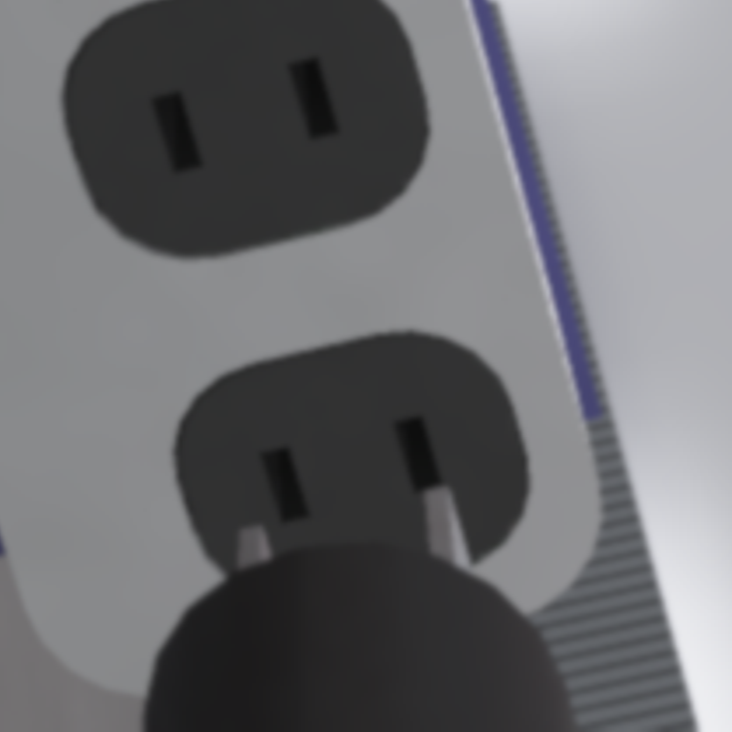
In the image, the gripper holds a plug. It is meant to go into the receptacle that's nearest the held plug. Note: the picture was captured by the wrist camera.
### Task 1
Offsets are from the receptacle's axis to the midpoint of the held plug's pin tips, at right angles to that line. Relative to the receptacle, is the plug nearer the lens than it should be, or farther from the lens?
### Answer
Farther

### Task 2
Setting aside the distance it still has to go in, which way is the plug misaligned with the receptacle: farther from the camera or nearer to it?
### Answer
Farther

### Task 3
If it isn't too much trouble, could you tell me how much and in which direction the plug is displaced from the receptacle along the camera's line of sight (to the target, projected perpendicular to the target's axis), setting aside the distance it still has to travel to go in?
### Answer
4.6 mm away from the camera

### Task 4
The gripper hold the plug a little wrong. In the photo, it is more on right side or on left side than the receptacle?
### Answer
Right side

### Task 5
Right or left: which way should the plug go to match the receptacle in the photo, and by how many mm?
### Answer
Left, 6.7 mm
